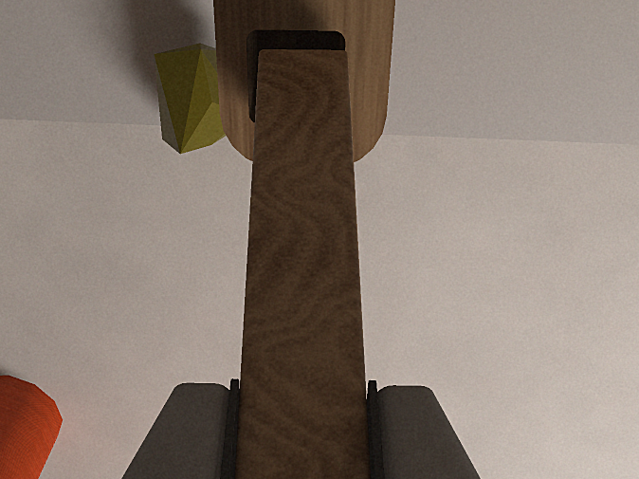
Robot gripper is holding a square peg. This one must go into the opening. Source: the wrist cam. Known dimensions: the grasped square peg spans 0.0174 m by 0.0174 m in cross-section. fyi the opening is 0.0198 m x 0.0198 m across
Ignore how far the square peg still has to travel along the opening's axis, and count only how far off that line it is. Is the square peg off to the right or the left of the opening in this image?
The right

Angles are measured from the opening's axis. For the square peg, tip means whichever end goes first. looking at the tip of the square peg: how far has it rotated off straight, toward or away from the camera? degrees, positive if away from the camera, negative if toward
-15°
